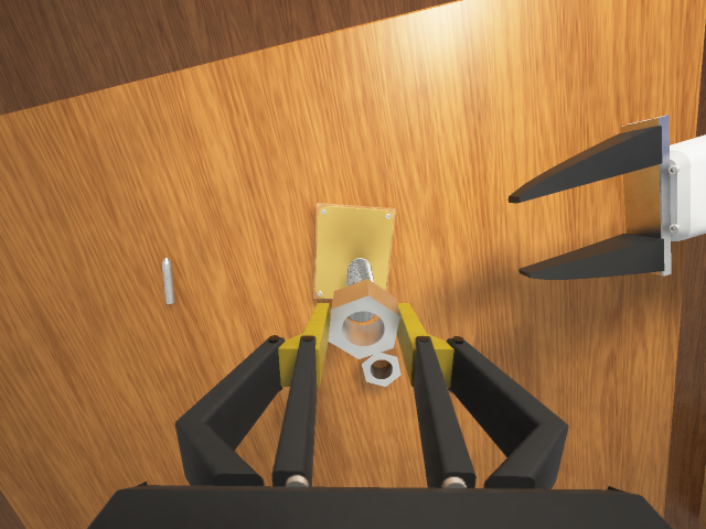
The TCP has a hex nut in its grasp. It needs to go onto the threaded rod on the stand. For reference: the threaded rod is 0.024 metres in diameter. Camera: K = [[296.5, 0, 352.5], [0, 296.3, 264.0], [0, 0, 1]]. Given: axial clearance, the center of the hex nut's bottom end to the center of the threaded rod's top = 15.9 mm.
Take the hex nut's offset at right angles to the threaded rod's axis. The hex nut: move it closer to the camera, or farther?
Farther

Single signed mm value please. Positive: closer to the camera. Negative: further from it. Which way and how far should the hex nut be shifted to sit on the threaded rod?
-5

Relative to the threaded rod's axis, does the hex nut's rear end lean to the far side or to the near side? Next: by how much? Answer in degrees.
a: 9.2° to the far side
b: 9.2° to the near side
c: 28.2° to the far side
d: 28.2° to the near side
a
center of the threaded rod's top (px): [361, 307]
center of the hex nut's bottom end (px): [363, 309]
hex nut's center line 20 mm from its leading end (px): [363, 328]
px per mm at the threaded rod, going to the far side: 1.3
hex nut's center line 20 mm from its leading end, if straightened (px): [363, 323]
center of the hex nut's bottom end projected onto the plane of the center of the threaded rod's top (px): [362, 299]
